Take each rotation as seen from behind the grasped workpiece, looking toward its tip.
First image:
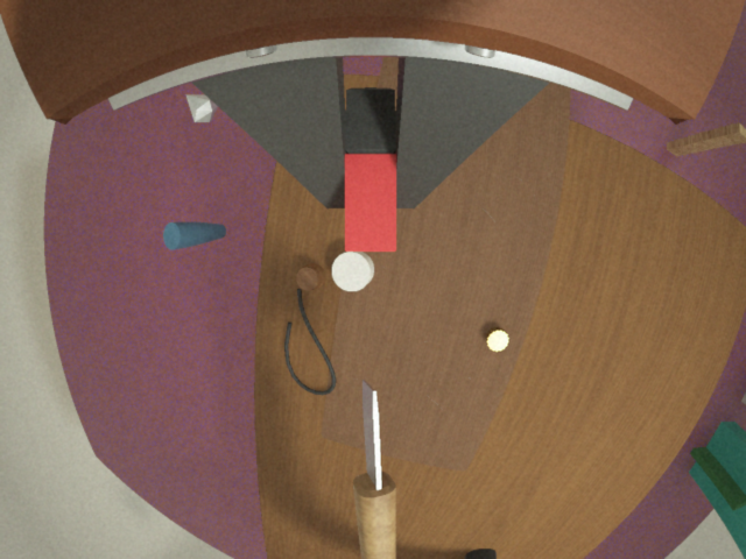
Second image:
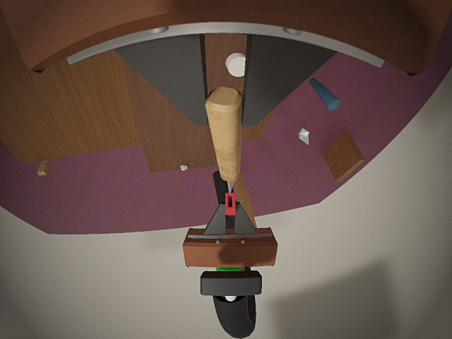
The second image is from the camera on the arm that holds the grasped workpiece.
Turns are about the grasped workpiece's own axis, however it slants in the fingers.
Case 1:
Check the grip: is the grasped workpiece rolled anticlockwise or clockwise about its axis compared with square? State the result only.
Clockwise

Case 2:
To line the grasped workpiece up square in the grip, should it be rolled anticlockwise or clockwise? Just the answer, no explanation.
Anticlockwise
